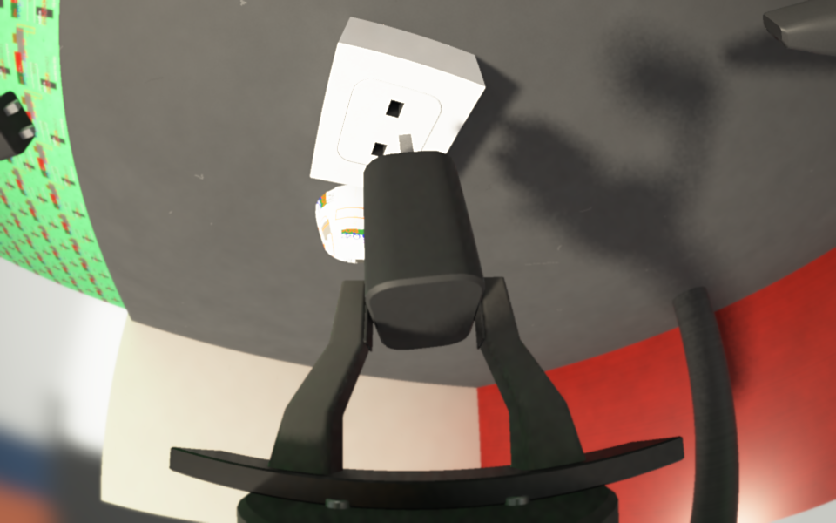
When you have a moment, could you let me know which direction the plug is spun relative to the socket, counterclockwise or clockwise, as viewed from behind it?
Counterclockwise
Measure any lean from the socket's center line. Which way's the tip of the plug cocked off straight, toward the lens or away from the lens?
Away
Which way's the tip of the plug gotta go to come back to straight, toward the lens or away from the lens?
Toward
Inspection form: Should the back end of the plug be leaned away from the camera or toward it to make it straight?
The back end should be leaned 2° away from the camera.
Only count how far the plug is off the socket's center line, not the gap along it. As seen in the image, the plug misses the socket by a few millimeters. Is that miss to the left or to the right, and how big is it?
To the right, 8.1 mm
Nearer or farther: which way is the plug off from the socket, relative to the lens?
Nearer
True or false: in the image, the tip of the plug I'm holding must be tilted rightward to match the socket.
True
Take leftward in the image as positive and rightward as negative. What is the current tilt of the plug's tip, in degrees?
5°
